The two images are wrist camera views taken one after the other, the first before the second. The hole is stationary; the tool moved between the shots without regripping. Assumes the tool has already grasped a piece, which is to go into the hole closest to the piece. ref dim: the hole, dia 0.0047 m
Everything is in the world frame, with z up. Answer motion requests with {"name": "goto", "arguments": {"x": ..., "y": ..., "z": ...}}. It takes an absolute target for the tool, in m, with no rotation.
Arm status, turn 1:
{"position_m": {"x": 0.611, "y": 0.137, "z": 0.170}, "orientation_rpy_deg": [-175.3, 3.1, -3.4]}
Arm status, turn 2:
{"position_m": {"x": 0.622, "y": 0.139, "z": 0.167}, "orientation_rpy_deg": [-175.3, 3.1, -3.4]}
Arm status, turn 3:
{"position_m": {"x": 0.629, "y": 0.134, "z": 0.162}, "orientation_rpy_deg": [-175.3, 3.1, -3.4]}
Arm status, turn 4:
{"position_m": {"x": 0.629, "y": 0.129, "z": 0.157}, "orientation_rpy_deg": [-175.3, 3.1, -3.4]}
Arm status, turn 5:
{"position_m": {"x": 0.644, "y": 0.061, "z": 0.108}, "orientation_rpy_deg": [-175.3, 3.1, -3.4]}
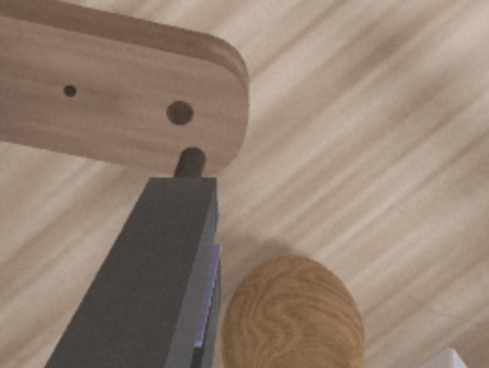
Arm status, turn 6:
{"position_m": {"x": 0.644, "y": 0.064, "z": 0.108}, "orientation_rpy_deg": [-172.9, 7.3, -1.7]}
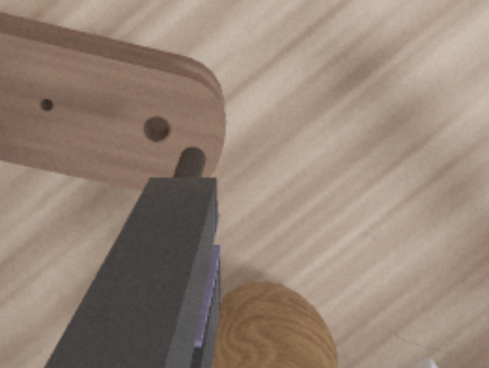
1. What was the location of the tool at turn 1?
{"x": 0.611, "y": 0.137, "z": 0.170}

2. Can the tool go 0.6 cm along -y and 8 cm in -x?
{"name": "goto", "arguments": {"x": 0.564, "y": 0.058, "z": 0.108}}
